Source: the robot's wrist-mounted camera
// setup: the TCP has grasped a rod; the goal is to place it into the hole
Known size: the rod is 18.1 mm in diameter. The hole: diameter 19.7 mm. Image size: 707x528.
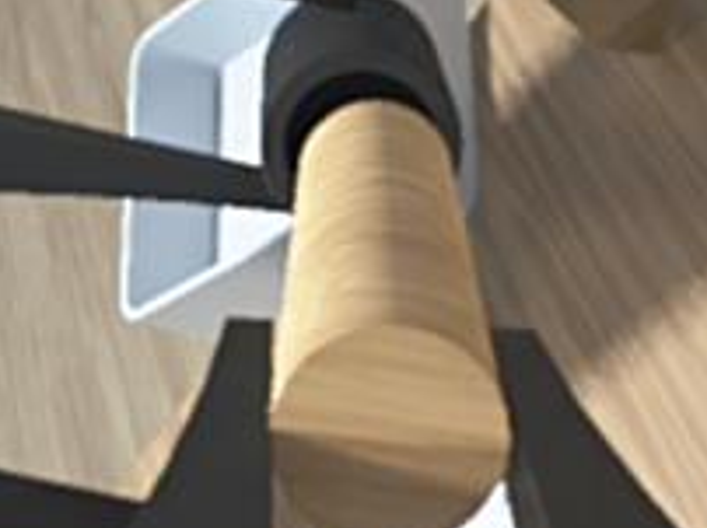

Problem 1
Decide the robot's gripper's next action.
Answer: Tilt the rod's back end 4° further from the camera, pivoting on its tip. Shift the rod 1.3 mm to the left. Then slide it straight in.
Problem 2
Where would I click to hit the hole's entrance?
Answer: (360, 145)
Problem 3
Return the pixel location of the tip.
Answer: (375, 176)
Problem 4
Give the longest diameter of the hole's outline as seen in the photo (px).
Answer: 156 px
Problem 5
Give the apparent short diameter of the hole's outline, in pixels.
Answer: 148 px
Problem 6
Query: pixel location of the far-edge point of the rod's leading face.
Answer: (386, 248)
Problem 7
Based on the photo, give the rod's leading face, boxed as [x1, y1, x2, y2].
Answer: [300, 102, 451, 249]
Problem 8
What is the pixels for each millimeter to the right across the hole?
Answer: 7.9
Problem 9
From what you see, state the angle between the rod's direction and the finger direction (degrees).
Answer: 5°
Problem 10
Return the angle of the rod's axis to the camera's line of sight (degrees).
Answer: 14°
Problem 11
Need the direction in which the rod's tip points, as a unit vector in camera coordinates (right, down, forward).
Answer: [0.06, -0.18, 0.98]
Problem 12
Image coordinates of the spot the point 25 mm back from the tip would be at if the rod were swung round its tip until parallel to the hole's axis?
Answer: (387, 245)
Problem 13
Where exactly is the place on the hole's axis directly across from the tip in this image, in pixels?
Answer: (365, 176)
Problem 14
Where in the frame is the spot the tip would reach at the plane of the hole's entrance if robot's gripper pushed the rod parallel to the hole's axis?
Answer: (371, 145)
